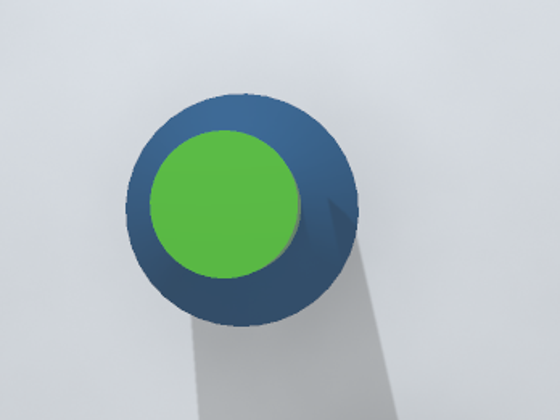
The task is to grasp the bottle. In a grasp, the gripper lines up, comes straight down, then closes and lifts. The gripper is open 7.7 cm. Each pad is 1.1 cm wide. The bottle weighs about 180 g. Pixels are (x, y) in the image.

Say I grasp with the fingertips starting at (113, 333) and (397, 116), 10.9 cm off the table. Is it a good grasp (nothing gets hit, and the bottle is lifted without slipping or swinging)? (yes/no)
yes
